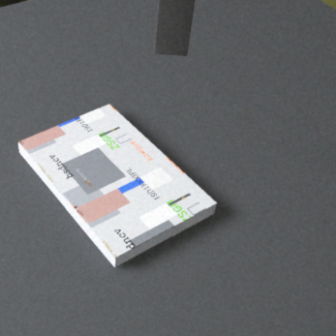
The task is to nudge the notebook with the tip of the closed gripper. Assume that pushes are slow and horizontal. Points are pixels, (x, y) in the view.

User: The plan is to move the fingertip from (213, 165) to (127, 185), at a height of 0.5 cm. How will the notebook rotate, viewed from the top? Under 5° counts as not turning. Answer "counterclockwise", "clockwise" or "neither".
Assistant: clockwise

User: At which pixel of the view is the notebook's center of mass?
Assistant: (111, 176)

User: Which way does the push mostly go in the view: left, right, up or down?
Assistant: left
